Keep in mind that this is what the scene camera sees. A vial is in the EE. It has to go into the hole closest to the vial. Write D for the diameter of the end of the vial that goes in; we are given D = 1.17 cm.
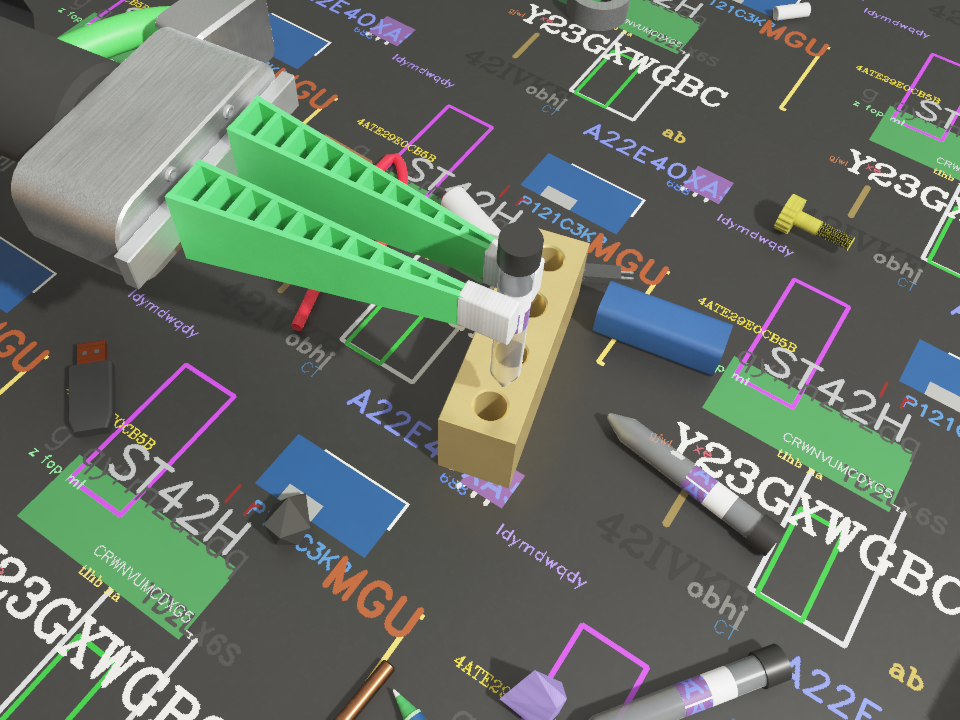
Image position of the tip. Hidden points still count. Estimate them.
(503, 383)

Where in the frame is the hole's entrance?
(490, 404)

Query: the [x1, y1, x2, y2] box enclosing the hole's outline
[473, 390, 507, 419]

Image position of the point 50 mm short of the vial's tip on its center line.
(512, 307)

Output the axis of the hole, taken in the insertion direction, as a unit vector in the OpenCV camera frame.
[-0.04, 0.54, 0.84]

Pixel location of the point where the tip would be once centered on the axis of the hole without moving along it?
(492, 385)

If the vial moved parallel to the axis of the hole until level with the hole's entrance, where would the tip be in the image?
(501, 403)

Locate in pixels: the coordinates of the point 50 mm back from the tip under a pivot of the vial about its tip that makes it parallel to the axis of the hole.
(512, 307)

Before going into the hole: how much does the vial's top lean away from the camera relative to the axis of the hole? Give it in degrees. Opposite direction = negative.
0

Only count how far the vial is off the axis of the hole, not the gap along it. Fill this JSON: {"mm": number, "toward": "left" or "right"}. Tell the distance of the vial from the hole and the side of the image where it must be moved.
{"mm": 4.2, "toward": "left"}

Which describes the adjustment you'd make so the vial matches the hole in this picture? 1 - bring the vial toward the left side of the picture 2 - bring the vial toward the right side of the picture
1

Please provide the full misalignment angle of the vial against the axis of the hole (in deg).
0 degrees
